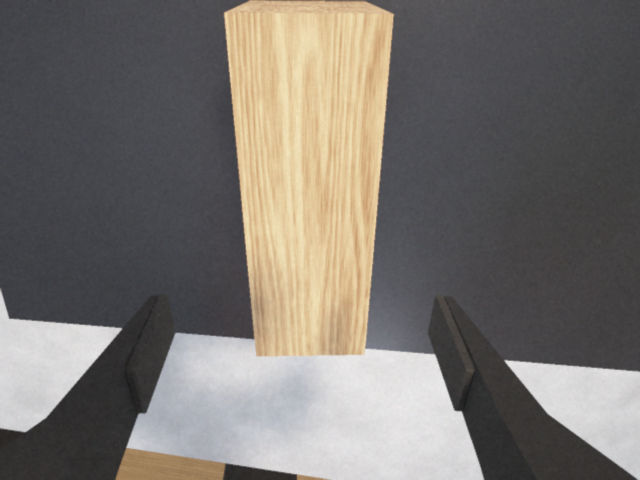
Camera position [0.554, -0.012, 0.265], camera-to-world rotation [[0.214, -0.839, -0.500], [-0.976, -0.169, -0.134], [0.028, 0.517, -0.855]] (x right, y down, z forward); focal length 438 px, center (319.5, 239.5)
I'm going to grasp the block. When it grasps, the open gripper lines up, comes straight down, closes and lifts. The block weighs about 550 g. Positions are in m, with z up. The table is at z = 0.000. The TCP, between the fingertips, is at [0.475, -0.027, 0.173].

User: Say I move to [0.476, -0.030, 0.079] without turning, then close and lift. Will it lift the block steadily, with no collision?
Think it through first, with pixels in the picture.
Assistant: Open fingertips: [232, 177] and [388, 179]
Their height above the table: 0.079 m
Way in: clear.
The fingers overlap it by 0.008 m from their tips.
Width at the pads: 0.061 m
Once gripped, the pads press on it head-on.
Weight: about 550 g
Center of mass: [309, 183], 0.019 m horizontally from the middle of where it's gripped
The pads can hold that.
Answer: Yes.

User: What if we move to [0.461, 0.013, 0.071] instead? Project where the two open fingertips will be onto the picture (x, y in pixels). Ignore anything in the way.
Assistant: [140, 181] and [290, 183]

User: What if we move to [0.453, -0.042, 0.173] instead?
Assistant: [219, 376] and [452, 375]

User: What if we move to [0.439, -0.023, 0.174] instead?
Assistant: [152, 401] and [380, 399]

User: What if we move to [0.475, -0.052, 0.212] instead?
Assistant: [247, 461] and [590, 457]

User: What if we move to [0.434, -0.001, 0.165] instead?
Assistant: [90, 382] and [309, 381]

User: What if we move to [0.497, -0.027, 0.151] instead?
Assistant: [194, 208] and [438, 210]

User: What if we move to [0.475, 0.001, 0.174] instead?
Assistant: [60, 300] and [332, 301]
